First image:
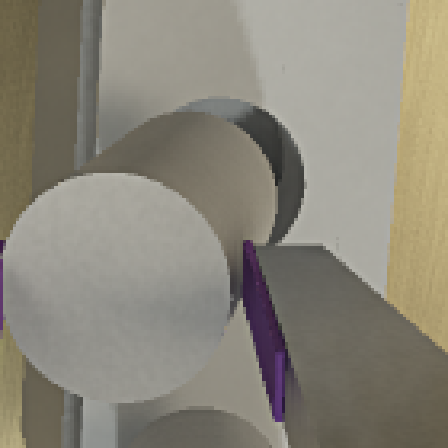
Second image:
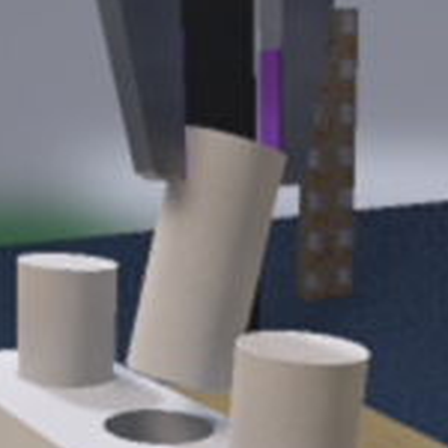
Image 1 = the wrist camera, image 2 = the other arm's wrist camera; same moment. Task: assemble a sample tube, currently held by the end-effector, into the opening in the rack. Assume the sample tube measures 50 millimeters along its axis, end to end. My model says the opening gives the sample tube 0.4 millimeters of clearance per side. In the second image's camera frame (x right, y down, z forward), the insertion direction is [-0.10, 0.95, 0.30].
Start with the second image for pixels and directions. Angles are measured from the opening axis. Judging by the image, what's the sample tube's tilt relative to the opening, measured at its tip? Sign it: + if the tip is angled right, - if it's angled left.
-9.4°
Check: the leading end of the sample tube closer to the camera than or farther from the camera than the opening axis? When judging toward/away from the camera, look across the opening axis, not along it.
Farther
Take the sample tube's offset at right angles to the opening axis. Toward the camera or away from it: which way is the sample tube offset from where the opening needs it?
Away
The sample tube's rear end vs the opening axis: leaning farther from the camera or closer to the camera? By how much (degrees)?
7.5° farther
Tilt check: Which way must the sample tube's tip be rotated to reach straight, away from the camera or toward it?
The tip must be rotated 7.5° away from the camera.
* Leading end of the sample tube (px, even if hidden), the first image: [189, 197]
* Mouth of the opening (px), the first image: [218, 183]
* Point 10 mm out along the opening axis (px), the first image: [225, 195]
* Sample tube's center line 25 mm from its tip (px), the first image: [157, 235]
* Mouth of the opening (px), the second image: [159, 426]
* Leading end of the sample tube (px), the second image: [178, 380]
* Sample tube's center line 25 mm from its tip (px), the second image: [204, 264]
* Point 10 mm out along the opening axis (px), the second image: [161, 381]
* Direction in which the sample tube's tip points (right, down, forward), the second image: [-0.24, 0.96, 0.14]
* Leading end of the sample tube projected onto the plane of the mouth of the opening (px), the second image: [176, 422]
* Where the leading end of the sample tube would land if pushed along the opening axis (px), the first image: [185, 185]
